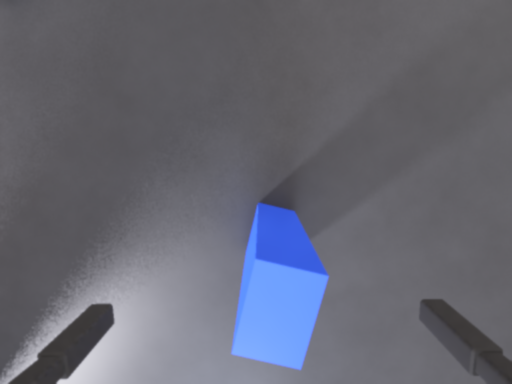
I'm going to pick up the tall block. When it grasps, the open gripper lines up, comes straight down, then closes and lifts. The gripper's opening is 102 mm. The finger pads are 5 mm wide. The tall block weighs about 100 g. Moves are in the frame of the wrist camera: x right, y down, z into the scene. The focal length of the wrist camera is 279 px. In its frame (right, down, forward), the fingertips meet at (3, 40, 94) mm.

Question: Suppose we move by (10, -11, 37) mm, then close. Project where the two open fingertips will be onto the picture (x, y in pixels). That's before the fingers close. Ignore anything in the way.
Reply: (175, 255) and (394, 251)

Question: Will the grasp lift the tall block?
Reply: Yes
